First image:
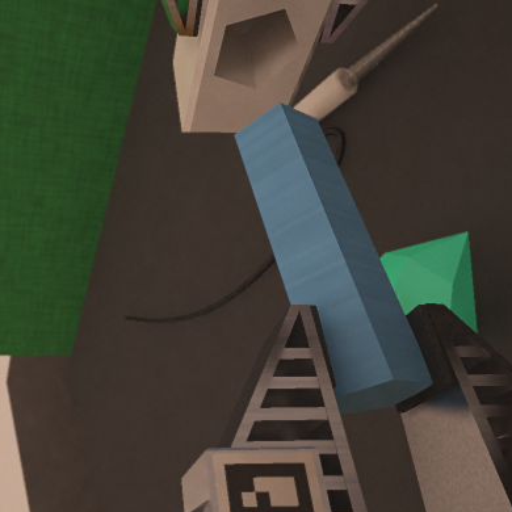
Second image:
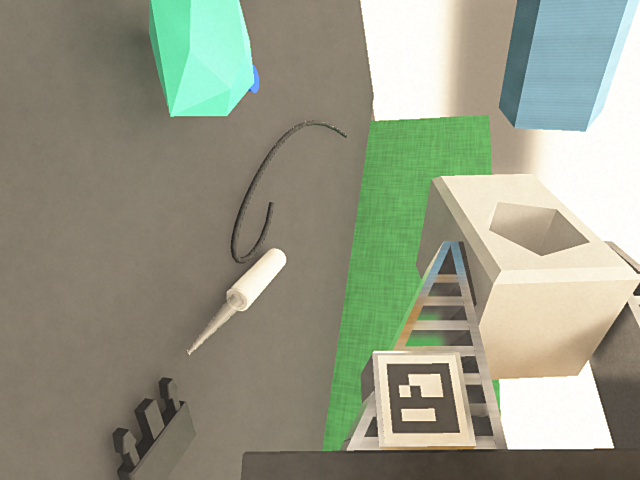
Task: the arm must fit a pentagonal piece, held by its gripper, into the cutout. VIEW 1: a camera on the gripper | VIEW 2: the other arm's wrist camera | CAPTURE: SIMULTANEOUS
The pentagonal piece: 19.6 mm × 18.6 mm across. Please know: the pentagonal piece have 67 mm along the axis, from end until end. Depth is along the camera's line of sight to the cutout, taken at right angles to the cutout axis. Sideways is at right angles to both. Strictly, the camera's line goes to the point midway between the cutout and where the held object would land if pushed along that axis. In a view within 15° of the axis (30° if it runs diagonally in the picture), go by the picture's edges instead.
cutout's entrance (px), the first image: (256, 52)
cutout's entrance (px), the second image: (532, 225)
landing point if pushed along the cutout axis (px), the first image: (257, 71)
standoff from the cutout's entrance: 24.2 mm
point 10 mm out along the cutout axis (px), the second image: (547, 188)

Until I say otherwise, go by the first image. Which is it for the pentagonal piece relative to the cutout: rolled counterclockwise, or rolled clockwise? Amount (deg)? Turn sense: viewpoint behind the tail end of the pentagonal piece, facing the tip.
28 deg counterclockwise
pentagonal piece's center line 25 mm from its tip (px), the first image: (304, 217)
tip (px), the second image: (548, 114)

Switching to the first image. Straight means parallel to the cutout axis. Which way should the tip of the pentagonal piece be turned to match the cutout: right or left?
Right

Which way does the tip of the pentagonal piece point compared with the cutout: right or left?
Left

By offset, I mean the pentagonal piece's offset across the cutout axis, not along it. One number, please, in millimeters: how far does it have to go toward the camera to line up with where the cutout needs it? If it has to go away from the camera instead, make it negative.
+5.8 mm
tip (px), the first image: (273, 136)
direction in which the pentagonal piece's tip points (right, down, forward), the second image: [0.10, 0.79, 0.60]
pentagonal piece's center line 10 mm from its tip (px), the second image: (561, 63)
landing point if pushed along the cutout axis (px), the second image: (514, 213)
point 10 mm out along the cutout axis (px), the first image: (262, 78)
